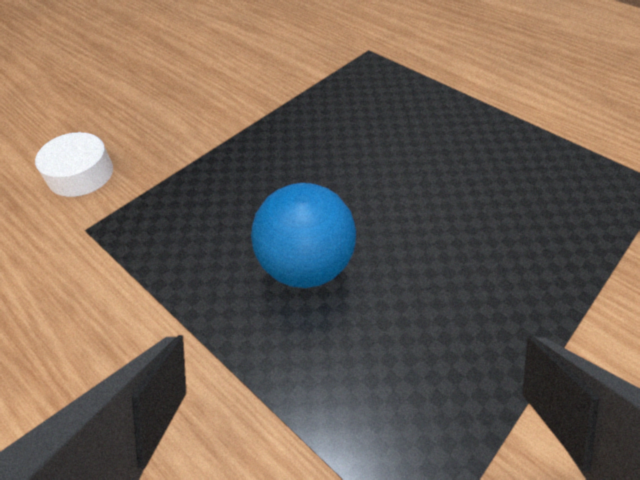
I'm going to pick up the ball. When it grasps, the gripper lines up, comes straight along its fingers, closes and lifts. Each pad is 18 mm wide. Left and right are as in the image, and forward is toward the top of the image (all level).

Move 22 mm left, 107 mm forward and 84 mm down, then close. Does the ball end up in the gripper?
No.

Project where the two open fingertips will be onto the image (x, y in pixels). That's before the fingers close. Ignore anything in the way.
(213, 247) and (384, 247)

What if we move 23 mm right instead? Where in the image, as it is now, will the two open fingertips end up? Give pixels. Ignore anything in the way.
(267, 365) and (607, 367)

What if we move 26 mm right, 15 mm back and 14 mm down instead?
(280, 433) and (614, 435)

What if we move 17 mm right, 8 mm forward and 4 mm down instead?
(249, 343) and (569, 344)

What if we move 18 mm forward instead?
(195, 309) and (508, 310)
